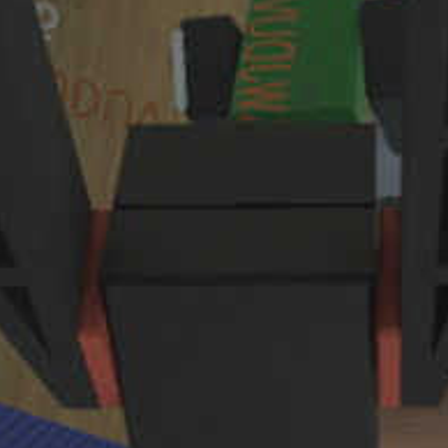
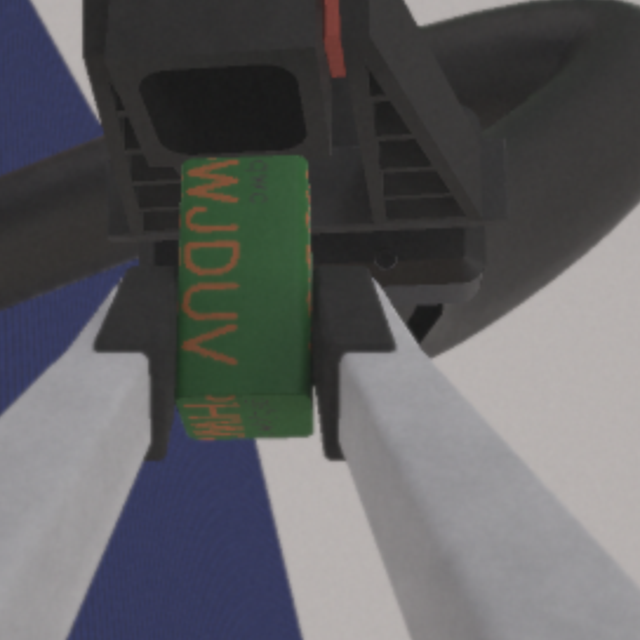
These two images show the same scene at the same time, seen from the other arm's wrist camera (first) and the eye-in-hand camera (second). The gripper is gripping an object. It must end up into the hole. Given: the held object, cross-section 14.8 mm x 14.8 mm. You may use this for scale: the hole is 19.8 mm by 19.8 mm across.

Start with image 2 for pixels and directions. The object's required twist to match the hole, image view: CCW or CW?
CCW
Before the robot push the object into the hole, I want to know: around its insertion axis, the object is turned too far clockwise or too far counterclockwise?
Too far clockwise
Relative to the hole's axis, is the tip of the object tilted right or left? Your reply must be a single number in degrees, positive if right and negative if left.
-1
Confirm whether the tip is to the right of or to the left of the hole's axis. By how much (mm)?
Right, 3.1 mm
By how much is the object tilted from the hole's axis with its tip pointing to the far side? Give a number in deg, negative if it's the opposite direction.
1
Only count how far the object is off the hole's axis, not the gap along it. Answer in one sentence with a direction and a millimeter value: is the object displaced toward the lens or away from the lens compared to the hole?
It is displaced 2.8 mm toward the lens.
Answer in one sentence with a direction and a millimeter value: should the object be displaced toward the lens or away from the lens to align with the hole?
It should be displaced 2.8 mm away from the lens.
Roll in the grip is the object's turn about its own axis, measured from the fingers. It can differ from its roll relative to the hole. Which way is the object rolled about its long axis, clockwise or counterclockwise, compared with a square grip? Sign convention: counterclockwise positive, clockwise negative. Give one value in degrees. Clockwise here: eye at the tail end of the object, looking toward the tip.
4
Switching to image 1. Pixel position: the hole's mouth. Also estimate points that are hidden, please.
[260, 218]
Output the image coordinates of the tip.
[298, 164]
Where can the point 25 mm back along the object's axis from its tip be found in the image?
[310, 48]
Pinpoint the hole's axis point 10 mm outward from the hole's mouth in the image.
[265, 162]
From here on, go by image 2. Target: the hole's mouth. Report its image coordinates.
[225, 112]
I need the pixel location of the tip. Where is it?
[248, 188]
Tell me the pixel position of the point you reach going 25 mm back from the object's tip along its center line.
[247, 380]
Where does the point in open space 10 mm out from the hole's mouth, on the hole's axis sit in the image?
[223, 181]
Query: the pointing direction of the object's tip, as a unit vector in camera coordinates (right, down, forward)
[0.00, -0.91, 0.41]
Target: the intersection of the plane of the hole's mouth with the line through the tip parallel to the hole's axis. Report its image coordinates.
[250, 100]
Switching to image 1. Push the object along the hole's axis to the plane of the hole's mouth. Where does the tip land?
[294, 234]
